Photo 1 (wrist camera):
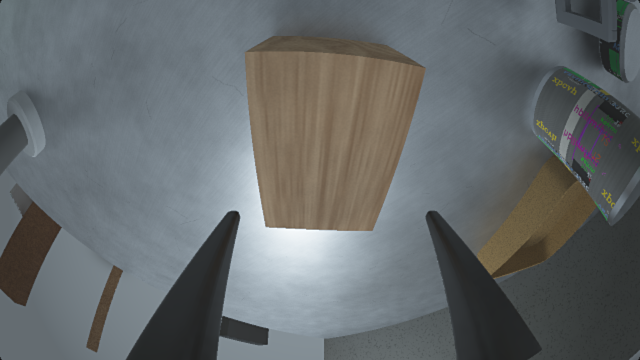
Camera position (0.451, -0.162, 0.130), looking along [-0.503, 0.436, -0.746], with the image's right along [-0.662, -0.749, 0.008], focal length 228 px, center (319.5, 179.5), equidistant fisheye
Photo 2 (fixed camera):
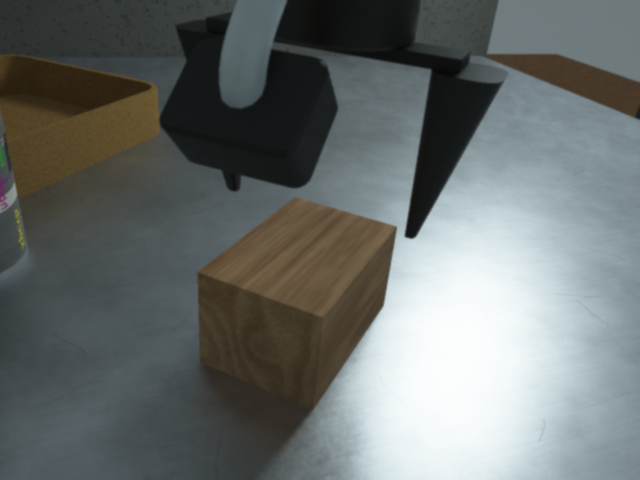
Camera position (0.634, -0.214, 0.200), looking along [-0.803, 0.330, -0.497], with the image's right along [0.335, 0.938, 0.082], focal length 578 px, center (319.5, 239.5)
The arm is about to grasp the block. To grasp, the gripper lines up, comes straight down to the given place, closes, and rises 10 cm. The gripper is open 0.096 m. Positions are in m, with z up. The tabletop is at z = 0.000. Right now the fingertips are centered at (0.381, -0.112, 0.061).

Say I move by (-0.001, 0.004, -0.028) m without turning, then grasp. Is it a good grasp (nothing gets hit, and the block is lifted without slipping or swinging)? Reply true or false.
true
